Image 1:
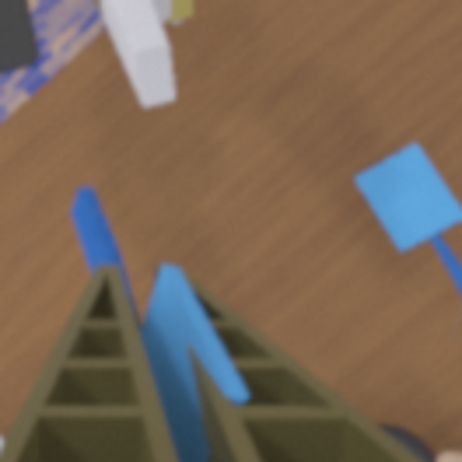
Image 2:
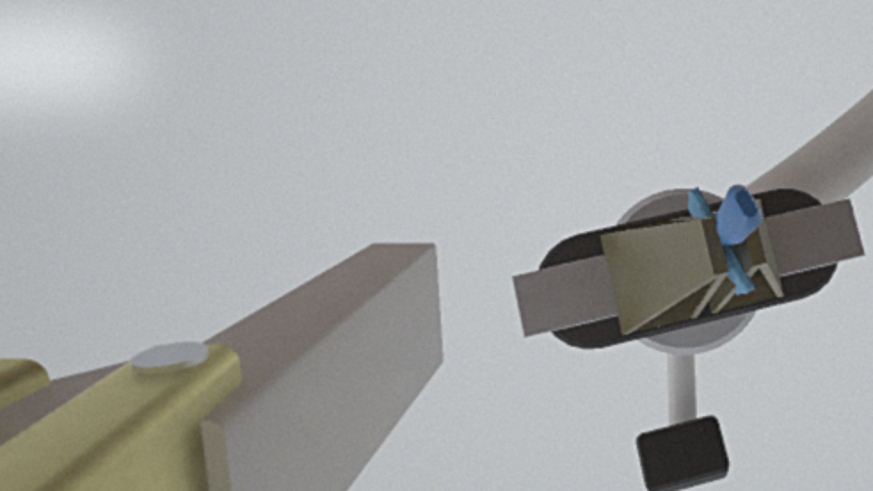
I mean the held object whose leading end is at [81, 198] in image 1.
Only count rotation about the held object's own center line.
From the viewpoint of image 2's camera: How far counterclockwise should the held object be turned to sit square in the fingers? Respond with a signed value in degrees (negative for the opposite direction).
-16
